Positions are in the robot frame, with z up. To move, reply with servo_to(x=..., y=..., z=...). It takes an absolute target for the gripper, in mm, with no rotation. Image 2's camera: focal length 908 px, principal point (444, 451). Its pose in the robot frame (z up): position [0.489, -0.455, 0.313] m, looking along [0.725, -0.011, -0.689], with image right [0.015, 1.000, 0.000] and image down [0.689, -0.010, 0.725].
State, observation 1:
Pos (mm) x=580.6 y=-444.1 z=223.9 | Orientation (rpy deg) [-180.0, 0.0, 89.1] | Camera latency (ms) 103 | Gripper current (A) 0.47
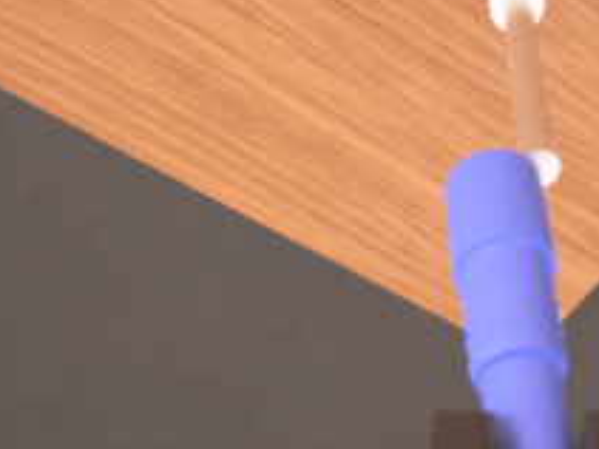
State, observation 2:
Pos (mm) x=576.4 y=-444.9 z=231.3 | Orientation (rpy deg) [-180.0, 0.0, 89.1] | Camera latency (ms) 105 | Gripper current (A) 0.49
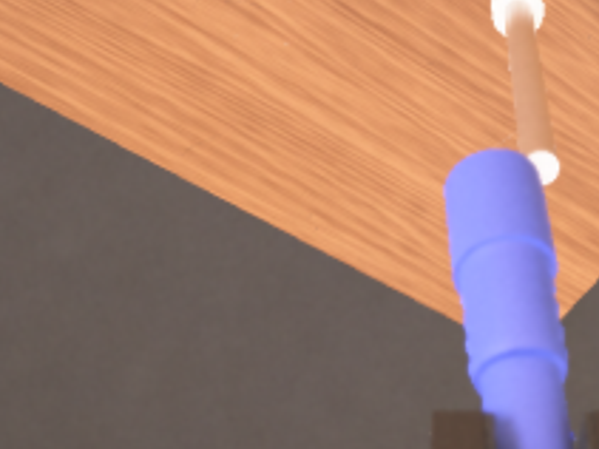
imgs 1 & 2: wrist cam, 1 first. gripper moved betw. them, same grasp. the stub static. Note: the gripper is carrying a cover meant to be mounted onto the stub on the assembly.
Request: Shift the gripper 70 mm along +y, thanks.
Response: servo_to(x=576.4, y=-374.9, z=231.3)
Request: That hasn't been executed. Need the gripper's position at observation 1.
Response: x=580.6 y=-444.1 z=223.9
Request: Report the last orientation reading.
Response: [-180.0, 0.0, 89.1]
